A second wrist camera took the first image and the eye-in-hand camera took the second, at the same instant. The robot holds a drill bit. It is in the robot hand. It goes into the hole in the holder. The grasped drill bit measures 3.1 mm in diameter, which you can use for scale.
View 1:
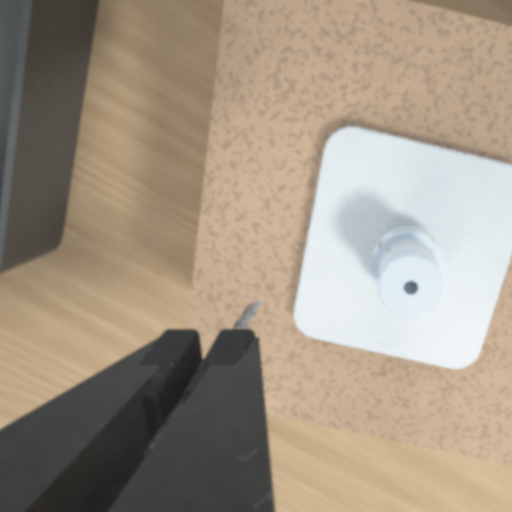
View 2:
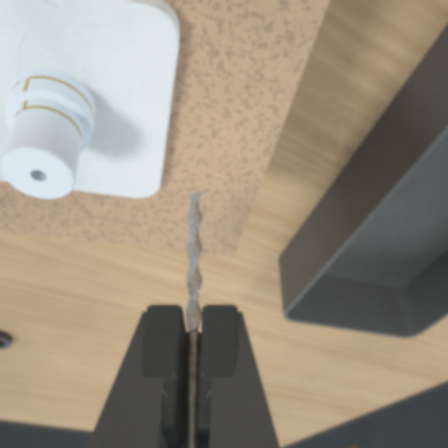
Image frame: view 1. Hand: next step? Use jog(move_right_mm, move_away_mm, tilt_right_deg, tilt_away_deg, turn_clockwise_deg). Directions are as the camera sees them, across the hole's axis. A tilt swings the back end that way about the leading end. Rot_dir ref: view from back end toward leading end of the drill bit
jog(33.2, -11.6, 0, 0, 0)
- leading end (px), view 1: (255, 305)
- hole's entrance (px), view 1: (411, 287)
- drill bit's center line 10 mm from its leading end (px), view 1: (245, 321)
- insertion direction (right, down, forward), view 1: [0.03, -0.37, 0.93]
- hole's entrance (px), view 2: (38, 175)
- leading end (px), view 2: (195, 195)
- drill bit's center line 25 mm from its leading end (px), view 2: (194, 296)
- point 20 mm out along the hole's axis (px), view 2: (22, 248)
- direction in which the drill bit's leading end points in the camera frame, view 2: [-0.03, -0.87, 0.49]
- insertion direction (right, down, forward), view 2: [-0.03, -0.87, 0.49]
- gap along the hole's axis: 8.4 mm
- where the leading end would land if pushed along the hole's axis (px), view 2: (196, 166)
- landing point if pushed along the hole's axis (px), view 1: (263, 294)
